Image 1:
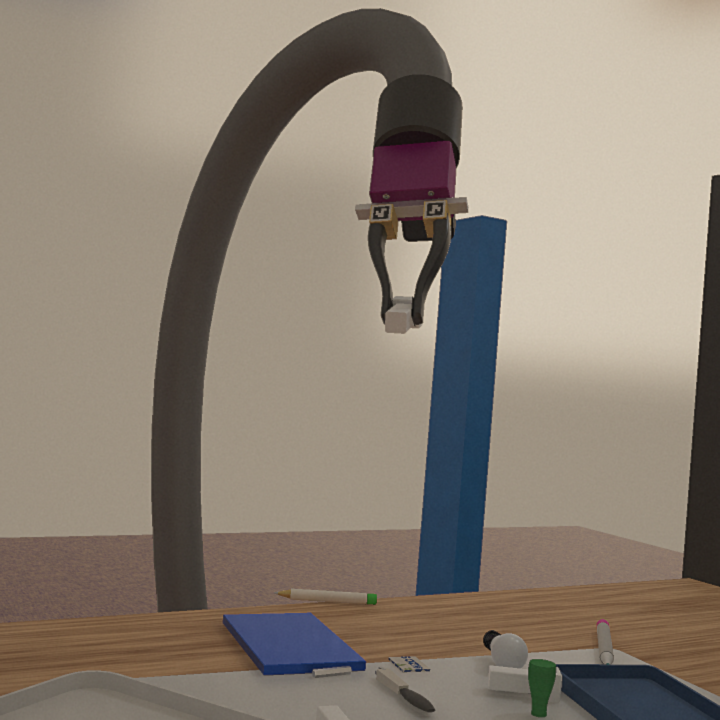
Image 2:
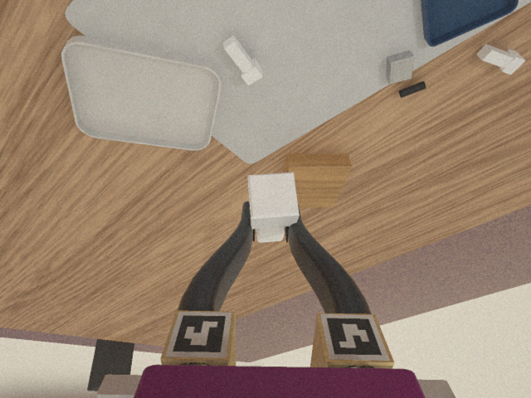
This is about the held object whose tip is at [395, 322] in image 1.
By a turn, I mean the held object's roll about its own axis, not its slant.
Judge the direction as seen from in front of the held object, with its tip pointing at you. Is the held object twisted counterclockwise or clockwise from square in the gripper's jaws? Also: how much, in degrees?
Clockwise, 6°
